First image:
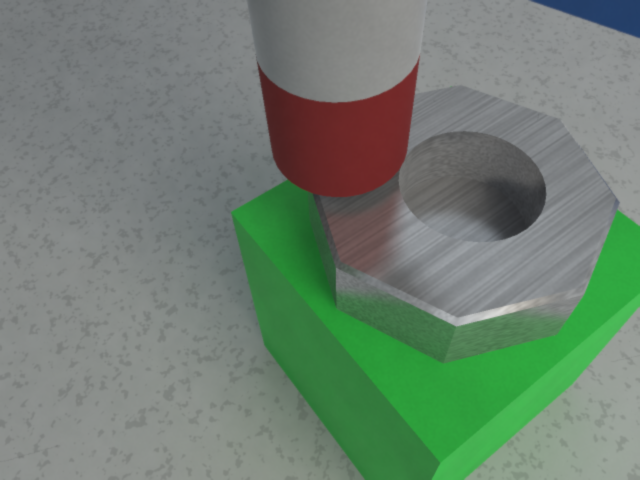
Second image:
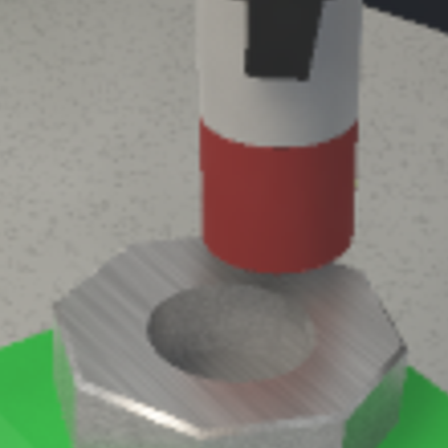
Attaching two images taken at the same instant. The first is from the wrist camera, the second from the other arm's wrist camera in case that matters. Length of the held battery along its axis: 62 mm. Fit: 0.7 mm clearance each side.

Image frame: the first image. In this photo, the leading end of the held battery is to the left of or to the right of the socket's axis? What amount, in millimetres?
32 mm left
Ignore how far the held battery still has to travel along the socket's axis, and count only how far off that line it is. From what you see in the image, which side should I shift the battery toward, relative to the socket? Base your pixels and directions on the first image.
The right
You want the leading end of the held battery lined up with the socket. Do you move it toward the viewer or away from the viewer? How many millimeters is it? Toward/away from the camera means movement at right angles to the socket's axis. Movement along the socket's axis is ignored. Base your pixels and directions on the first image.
4 mm toward
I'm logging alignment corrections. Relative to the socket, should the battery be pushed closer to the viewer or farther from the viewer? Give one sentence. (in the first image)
It should be pushed closer to the viewer.
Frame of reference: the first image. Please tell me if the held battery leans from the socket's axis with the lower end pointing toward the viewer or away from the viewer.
Away
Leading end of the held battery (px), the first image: (339, 143)
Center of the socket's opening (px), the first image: (471, 182)
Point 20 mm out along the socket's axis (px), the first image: (488, 120)
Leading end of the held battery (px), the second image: (277, 234)
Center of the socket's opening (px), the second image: (231, 330)
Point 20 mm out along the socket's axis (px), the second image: (236, 247)
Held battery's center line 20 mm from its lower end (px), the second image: (278, 152)
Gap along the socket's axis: 4 mm
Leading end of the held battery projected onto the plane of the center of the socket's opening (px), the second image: (276, 250)
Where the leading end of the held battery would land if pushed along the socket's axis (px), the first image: (339, 154)
